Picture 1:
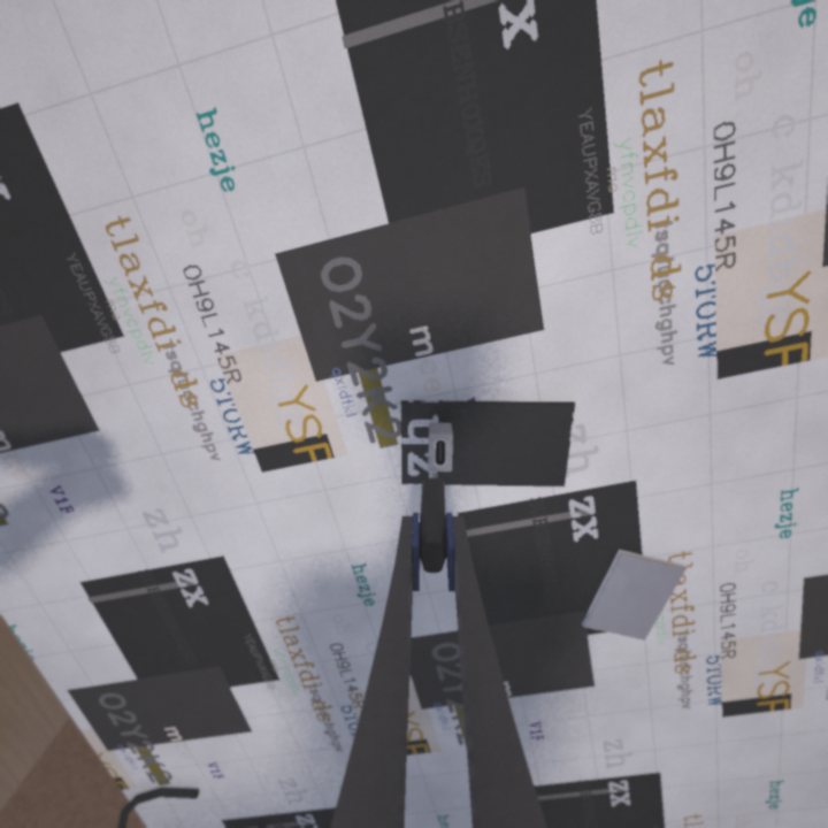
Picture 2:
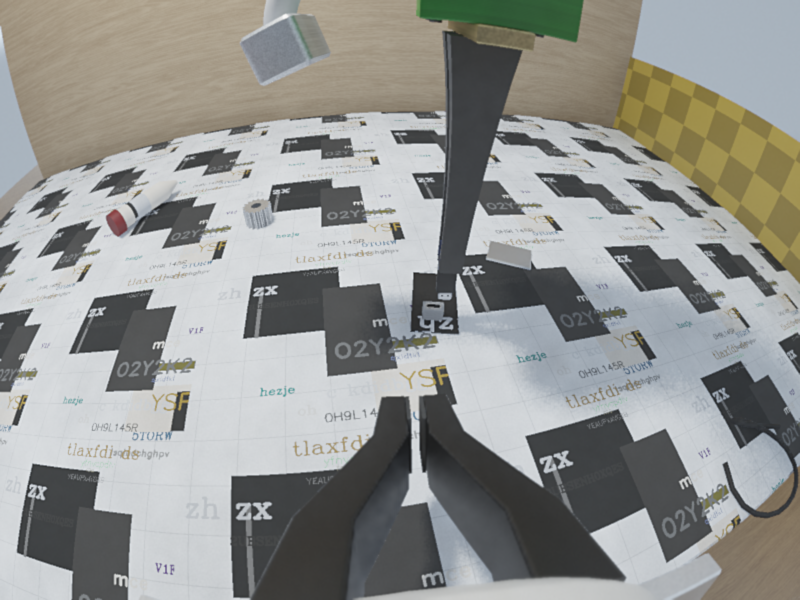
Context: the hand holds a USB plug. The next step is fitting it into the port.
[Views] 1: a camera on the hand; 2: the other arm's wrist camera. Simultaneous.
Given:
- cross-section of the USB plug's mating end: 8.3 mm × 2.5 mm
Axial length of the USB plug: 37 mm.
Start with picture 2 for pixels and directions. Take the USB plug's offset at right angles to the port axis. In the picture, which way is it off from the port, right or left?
right
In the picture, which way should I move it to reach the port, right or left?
left
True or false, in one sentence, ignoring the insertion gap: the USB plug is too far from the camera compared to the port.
False, it is not too far from the camera.
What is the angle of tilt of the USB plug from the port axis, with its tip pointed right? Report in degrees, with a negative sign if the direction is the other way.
+2
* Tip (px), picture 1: [433, 483]
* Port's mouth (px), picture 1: [440, 452]
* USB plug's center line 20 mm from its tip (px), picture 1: [433, 518]
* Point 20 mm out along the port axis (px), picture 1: [442, 483]
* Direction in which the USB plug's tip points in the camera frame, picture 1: [0.06, -0.33, 0.94]
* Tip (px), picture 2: [444, 298]
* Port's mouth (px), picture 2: [433, 305]
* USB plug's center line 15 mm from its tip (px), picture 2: [446, 280]
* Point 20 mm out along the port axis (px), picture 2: [436, 282]
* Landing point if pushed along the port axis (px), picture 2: [442, 309]
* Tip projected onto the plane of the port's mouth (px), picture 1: [433, 469]
